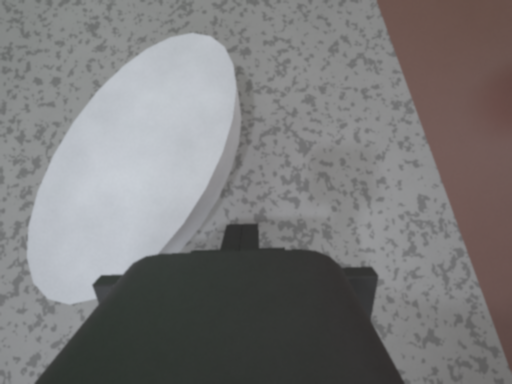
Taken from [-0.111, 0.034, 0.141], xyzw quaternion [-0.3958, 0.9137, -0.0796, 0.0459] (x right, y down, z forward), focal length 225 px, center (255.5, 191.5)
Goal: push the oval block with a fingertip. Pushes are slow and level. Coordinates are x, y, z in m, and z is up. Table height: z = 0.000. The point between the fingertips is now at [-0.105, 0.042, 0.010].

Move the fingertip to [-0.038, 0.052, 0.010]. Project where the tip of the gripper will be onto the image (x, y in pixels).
[156, 165]

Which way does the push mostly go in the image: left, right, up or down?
left

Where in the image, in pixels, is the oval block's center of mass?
[152, 163]

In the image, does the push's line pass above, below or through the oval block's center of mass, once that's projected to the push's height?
Through it

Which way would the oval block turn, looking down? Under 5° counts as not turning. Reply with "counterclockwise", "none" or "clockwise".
none

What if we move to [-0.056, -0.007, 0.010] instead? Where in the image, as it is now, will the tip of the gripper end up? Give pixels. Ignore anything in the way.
[248, 123]
